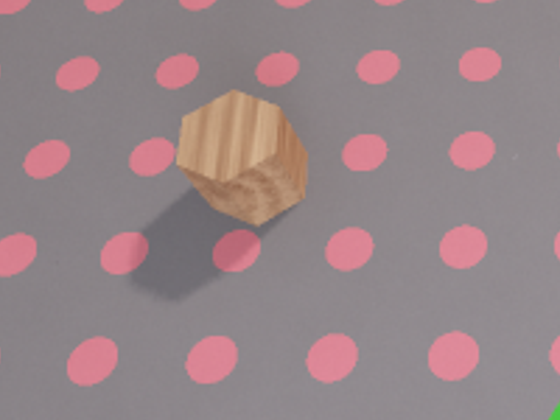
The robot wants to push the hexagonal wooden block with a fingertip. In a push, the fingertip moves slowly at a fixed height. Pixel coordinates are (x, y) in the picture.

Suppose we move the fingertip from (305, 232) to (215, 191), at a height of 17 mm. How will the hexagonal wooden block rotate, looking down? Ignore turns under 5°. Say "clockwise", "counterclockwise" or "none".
clockwise
